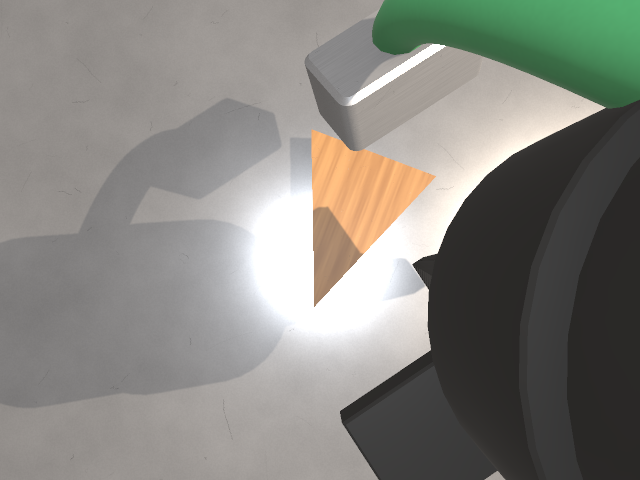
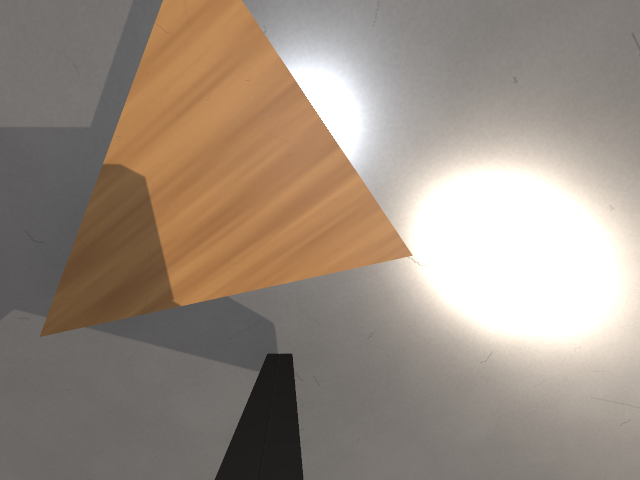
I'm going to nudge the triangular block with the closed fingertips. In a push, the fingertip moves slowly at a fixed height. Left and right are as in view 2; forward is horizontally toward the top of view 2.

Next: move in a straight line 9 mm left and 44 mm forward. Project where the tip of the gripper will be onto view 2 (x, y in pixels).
[232, 218]

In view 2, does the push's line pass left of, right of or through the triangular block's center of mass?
Through it

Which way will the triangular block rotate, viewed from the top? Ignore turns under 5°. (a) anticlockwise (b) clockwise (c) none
c
